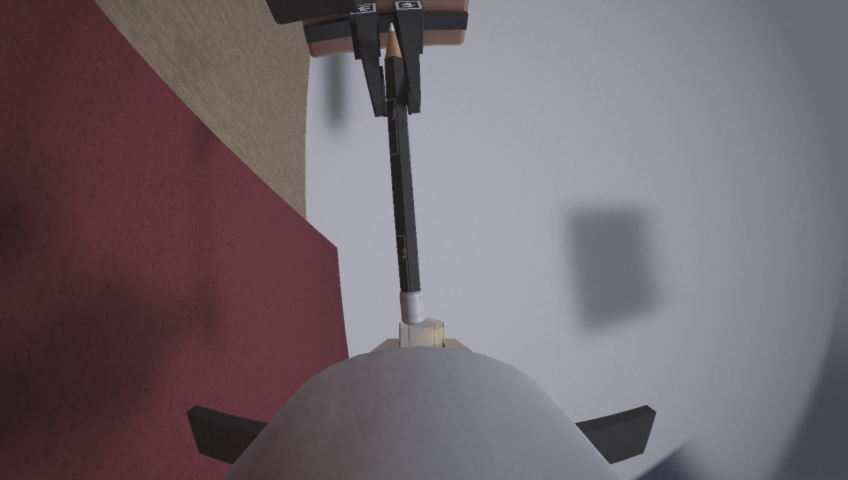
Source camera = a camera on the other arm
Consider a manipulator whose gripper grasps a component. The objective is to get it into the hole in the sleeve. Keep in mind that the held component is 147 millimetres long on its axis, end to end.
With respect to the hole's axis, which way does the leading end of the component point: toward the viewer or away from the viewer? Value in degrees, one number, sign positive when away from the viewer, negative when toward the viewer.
0
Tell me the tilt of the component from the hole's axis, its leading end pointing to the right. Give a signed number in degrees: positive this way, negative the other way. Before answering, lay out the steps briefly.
Leading end at (413, 321)
50 mm back along its center line: (404, 210)
If it were straight, that would be at (413, 209)
The difference has a component of 9.5 px to the left
At about 2.3 px/mm, that's 9.5 / 2.3 = 4.1 mm
Its tail end leans asin(4.1 / 50) = 5° that way, so its leading end points to the right
=> 5
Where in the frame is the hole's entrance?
(421, 324)
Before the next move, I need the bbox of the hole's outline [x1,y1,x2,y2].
[408, 320, 434, 328]
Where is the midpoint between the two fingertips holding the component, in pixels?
(397, 108)
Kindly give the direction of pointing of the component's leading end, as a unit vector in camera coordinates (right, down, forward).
[0.08, 1.00, 0.06]
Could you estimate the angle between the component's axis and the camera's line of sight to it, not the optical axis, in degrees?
73°
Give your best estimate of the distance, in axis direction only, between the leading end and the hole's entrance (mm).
2.0 mm
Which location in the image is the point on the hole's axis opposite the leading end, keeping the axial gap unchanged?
(421, 320)
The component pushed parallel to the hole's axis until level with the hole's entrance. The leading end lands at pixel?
(413, 326)
